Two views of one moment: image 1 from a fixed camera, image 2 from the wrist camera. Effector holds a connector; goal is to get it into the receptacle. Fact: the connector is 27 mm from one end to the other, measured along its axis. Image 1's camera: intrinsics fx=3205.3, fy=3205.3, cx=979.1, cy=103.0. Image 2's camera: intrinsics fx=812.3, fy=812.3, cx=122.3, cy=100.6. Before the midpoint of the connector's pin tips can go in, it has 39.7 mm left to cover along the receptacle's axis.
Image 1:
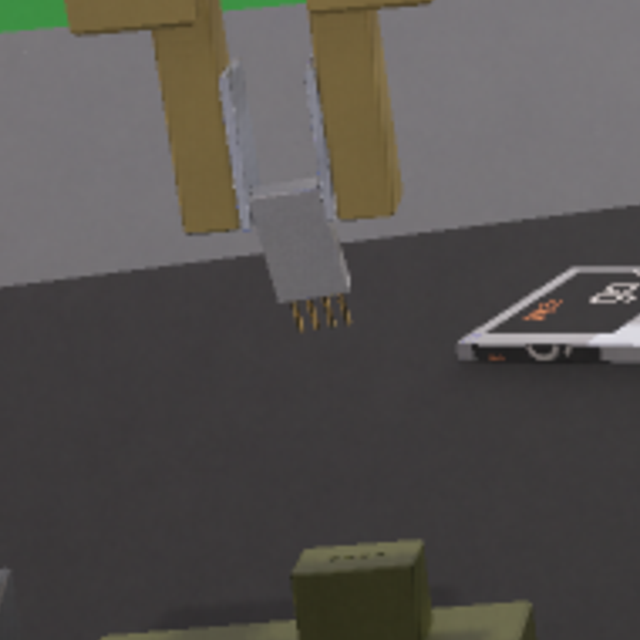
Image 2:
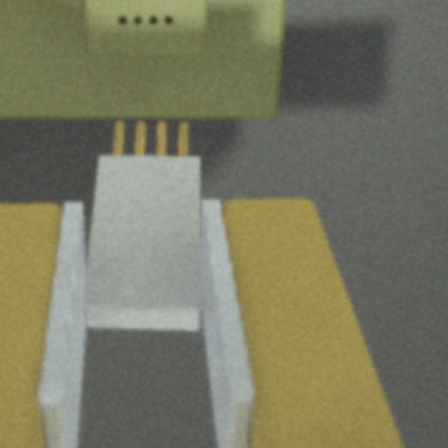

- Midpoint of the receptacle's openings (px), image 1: (357, 556)
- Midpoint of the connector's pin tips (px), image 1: (325, 327)
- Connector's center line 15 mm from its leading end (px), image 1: (303, 251)
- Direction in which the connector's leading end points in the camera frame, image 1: [0.12, 0.84, 0.53]
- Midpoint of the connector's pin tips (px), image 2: (151, 124)
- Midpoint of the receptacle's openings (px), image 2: (145, 20)
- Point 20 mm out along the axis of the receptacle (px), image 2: (148, 57)
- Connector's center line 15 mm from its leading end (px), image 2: (147, 220)
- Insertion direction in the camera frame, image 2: [0.01, -0.35, 0.94]
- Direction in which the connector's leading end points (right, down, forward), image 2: [0.06, -0.66, 0.75]
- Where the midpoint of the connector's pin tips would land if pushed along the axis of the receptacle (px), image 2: (145, 33)
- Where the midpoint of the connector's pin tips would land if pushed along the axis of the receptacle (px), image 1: (355, 561)
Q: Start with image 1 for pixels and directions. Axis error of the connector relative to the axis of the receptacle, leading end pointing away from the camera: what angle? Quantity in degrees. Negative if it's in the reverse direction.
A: +19
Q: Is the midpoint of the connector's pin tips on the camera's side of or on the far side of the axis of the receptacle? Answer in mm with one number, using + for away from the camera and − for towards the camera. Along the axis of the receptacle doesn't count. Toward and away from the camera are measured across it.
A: -2.2
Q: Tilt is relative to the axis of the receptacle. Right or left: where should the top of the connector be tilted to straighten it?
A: right
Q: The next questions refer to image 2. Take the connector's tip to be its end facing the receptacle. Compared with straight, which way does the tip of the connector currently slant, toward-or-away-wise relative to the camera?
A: Toward the camera
